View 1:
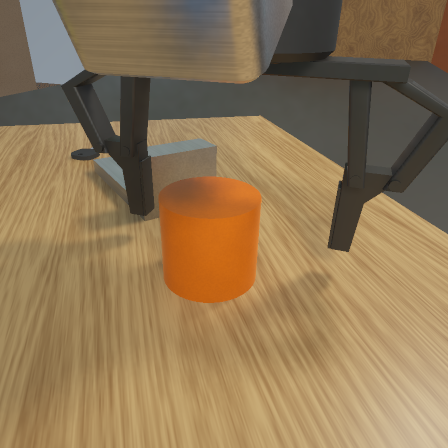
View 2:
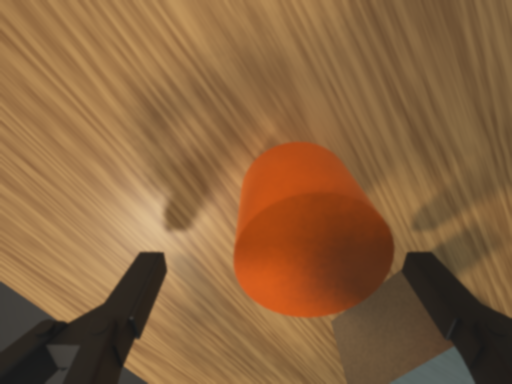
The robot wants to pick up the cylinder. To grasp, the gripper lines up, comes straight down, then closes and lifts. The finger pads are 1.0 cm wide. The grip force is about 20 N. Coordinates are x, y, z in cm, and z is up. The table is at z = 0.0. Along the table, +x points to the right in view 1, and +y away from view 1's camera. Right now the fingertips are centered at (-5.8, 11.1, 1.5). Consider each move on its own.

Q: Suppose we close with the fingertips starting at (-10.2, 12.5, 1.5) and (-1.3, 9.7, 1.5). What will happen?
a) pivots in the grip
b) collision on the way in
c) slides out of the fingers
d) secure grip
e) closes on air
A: c

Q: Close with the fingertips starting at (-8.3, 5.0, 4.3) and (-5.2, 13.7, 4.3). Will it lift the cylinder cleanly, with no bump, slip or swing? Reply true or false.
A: false

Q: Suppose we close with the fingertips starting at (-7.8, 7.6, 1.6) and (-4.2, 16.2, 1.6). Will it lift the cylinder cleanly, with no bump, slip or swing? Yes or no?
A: No

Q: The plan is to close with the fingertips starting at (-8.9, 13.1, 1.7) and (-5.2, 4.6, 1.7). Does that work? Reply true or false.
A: true

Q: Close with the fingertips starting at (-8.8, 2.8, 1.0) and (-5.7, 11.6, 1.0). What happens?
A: It's held firmly, and lifts cleanly.

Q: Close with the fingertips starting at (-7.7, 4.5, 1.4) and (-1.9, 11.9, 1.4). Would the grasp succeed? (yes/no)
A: no
